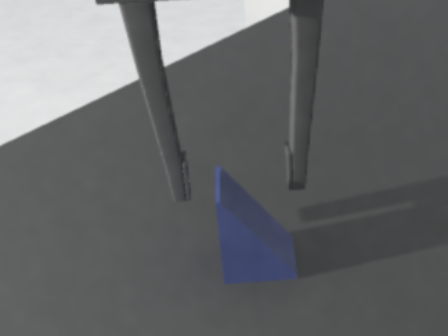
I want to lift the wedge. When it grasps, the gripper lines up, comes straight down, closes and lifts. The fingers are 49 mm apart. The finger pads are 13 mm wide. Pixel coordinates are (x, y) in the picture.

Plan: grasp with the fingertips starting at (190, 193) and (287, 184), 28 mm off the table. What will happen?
The fingers miss it, and close on air.
